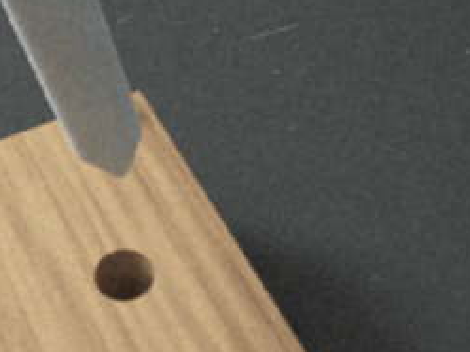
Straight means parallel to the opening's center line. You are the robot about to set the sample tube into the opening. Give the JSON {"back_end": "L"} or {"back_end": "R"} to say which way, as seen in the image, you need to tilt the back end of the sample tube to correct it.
{"back_end": "R"}
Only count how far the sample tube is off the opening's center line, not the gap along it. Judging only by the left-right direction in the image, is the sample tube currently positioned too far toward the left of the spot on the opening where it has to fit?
No
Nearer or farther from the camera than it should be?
nearer
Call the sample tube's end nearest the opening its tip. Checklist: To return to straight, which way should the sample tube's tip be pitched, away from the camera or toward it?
The tip should be pitched 3.1° toward the camera.
